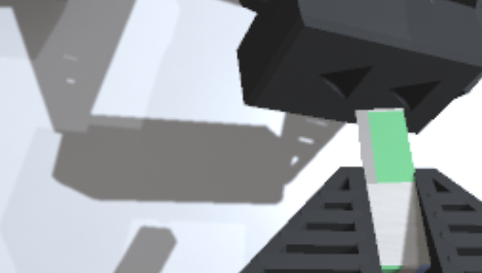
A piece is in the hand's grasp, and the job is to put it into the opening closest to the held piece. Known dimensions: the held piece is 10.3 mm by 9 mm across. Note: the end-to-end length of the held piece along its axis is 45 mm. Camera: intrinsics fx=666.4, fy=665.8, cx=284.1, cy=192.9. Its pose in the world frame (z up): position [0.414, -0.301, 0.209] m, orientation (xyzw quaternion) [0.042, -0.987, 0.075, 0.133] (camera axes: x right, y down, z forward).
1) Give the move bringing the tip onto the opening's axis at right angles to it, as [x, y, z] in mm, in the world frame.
[6.0, 0.4, 0.5]
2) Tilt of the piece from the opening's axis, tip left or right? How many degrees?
4° right
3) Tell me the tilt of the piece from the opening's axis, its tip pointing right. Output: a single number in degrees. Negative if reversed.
+4
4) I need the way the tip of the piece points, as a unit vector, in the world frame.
[-0.12, -0.80, -0.59]
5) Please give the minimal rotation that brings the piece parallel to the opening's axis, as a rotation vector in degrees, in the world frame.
[-14, -6, 11]
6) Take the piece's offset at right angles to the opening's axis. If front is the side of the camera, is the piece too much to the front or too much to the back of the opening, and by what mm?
Too much to the back, 3.3 mm.
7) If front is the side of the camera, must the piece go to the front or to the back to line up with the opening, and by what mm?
To the front, 3.3 mm.
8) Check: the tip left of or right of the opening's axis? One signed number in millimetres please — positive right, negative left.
+5.1
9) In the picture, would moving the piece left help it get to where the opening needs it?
Yes
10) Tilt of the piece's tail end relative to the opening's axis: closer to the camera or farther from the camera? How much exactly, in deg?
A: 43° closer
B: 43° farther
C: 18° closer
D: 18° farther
C
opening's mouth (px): x=345, y=80
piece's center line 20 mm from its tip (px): x=387, y=179
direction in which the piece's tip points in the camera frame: [0.01, -0.69, 0.72]
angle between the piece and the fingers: 0°
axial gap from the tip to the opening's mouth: 10.2 mm
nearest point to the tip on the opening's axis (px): x=354, y=116
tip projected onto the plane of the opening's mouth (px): x=369, y=83
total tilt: 19°
